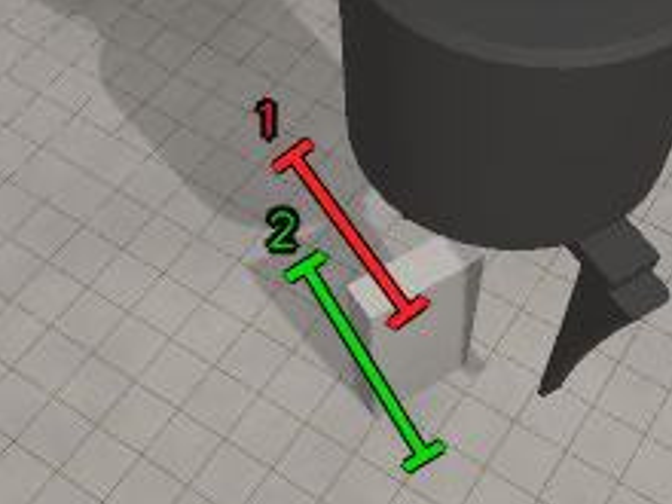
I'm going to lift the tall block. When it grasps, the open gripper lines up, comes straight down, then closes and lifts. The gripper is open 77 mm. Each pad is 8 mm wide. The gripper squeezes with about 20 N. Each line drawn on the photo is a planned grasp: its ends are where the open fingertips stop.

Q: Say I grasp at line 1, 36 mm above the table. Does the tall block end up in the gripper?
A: No
